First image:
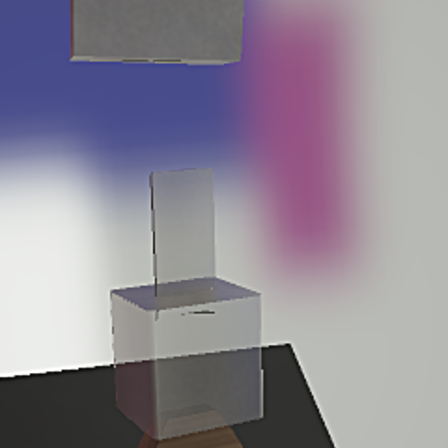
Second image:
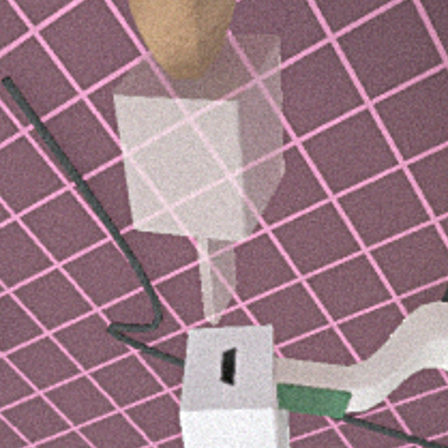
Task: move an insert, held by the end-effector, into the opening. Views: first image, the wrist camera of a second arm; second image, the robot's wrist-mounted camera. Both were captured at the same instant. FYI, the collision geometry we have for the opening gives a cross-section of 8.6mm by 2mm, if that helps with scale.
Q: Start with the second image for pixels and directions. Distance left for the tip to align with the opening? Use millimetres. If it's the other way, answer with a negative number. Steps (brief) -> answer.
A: Tip at (219, 304), opening at (228, 366)
Gap along the axis ≈ 12.5 mm
Pushed straight in, it lands at (227, 383)
Its miss has a component of 2.3 px left
Scale that way ≈ 7.5 px/mm
Offset = 2.3 / 7.5 = 0.3 mm
=> -0.3
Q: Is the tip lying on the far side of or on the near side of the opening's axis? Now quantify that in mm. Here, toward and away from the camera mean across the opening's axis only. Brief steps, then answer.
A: The second image: tip at (219, 304), opening at (228, 366)
The first image: tip at (179, 170), opening at (151, 60)
Let g be the gap along the axis, d the offset away from the second image's camera, and s the offset to the right in the second image
s ≈ -0.3 mm
In the second image it looks 7.7 mm out along the axis: 0.8 g + 0.6 d = 7.7
In the first image it looks 3.8 mm across the axis (right is positive): -1.0 d + 0.03 s = 3.8
Solving: g = 12.5 mm, d = -3.8 mm
=> 3.8 mm to the near side
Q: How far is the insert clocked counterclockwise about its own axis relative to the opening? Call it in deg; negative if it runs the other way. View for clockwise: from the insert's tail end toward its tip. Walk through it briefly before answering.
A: Across its tip, its midline runs from (212, 303) to (226, 305)
Matched to the opening, that would run from (212, 305) to (227, 304)
So it's rolled about 16° clockwise
=> -16
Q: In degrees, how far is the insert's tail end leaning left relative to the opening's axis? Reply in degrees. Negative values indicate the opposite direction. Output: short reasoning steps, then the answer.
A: Tip at (219, 304)
30 mm back along its center line: (198, 75)
If it were straight, that would be at (195, 67)
The difference has a component of 2.2 px right
At about 9.65 px/mm, that's 2.2 / 9.65 = 0.2 mm
Its tail end leans asin(0.2 / 30) = 0° that way
=> 0
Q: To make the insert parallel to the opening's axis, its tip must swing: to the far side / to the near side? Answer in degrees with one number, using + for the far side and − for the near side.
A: -4
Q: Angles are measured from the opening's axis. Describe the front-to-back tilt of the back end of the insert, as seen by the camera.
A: Leaning toward the camera
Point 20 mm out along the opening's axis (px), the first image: (146, 230)
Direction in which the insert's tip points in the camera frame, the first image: [-0.05, -0.97, -0.25]
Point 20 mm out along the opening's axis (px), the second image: (215, 237)
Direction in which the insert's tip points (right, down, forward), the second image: [0.14, 0.74, 0.66]
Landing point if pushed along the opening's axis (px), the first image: (183, 61)
